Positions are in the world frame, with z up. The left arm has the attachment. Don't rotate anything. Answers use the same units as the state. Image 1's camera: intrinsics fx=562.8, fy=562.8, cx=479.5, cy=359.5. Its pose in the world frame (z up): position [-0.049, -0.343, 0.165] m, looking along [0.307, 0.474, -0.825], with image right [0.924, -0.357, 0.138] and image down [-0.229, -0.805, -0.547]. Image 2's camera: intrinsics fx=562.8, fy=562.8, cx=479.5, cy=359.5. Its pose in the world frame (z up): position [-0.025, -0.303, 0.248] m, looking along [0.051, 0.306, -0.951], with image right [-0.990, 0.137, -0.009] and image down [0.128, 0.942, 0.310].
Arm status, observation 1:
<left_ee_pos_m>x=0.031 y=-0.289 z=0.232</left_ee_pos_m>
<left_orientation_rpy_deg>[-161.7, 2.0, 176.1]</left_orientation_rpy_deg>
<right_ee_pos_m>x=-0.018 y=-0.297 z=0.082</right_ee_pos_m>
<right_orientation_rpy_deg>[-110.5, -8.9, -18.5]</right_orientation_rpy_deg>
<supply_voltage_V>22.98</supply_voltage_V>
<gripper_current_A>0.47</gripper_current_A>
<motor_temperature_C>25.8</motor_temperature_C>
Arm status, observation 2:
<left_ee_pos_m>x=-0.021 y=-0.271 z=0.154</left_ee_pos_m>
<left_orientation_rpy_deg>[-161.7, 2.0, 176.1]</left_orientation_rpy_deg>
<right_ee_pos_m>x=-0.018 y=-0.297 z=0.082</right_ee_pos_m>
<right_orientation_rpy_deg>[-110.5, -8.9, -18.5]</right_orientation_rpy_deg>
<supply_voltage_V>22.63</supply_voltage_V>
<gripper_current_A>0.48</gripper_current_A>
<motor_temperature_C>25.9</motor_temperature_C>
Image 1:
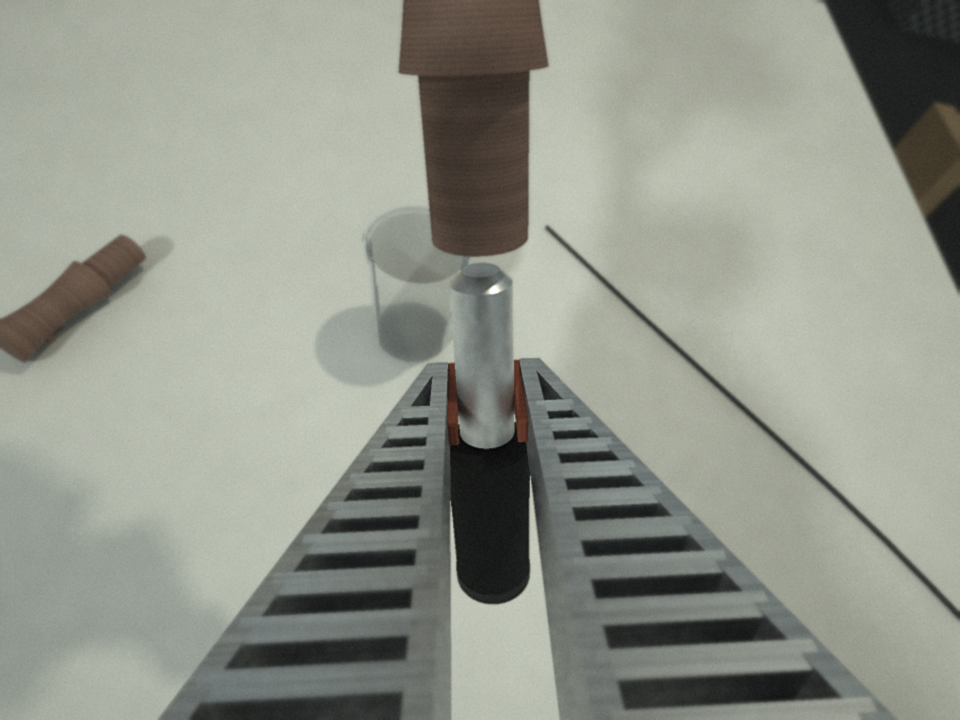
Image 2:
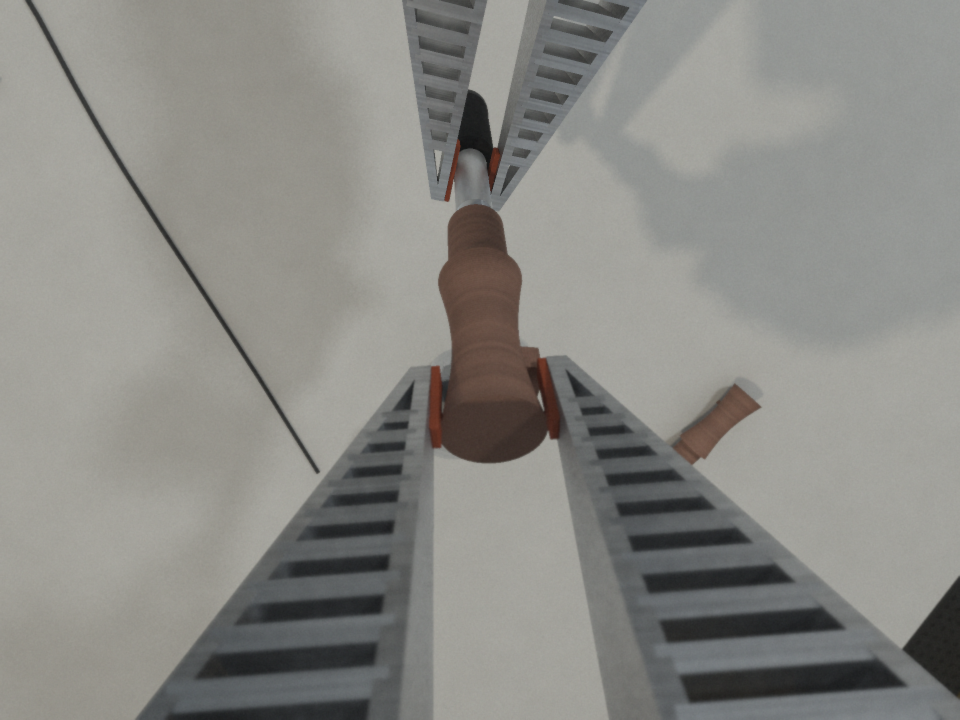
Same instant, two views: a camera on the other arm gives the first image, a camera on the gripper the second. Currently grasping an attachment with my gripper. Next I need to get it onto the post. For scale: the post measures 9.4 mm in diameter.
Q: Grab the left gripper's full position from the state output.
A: x=-0.021 y=-0.271 z=0.154
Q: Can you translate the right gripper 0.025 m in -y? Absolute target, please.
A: x=-0.018 y=-0.322 z=0.082
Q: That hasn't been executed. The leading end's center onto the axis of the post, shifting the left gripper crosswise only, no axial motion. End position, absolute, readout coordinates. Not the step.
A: x=-0.021 y=-0.271 z=0.154
